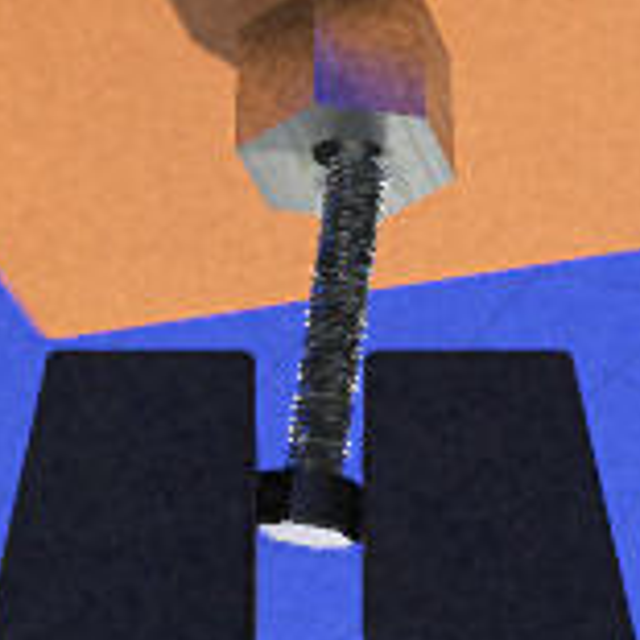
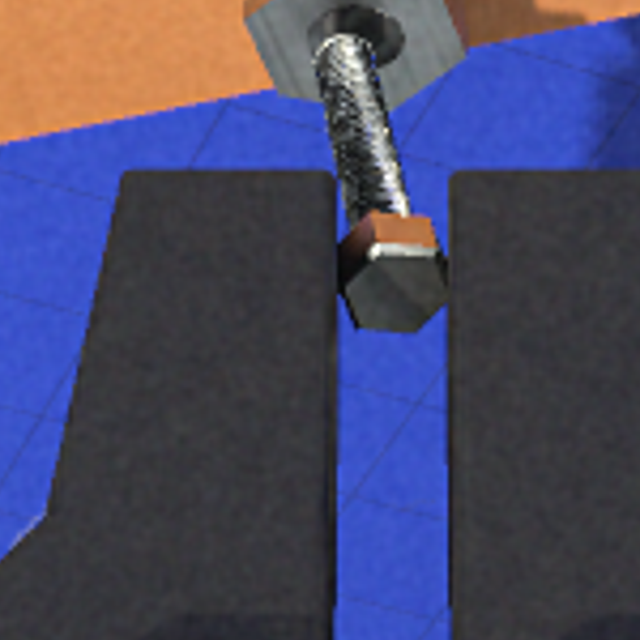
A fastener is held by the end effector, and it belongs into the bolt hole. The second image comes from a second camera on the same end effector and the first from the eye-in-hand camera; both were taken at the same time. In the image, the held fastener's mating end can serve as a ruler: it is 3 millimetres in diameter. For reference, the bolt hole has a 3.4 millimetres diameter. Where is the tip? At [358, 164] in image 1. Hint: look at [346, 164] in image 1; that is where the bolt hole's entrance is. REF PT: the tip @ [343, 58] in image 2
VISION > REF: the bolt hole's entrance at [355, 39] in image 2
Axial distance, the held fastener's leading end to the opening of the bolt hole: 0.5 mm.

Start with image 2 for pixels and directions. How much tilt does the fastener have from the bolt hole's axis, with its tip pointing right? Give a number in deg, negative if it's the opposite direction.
-8
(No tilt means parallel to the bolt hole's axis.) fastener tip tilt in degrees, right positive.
-8
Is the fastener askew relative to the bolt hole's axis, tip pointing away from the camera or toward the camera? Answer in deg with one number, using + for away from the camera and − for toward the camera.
14
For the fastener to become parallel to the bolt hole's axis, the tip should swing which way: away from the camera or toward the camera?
toward
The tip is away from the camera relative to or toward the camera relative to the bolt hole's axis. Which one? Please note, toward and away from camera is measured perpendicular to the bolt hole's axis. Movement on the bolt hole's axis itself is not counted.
away
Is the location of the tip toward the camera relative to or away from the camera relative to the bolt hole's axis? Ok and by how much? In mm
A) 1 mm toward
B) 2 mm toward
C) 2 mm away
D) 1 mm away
D
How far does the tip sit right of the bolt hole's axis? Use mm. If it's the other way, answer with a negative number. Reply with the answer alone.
-1
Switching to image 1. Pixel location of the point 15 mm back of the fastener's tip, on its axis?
[314, 469]
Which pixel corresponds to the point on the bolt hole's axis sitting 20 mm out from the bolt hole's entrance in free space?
[349, 544]
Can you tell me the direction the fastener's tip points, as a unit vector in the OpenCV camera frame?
[0.14, -0.87, 0.48]
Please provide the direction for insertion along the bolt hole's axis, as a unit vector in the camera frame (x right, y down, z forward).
[0.00, -0.73, 0.68]
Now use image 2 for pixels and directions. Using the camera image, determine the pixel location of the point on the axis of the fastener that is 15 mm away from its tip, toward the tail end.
[387, 249]
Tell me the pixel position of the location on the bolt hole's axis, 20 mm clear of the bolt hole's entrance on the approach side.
[351, 384]
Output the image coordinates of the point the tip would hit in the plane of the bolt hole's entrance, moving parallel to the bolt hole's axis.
[343, 50]
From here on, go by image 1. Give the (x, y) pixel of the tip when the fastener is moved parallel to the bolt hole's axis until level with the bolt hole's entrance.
[358, 155]
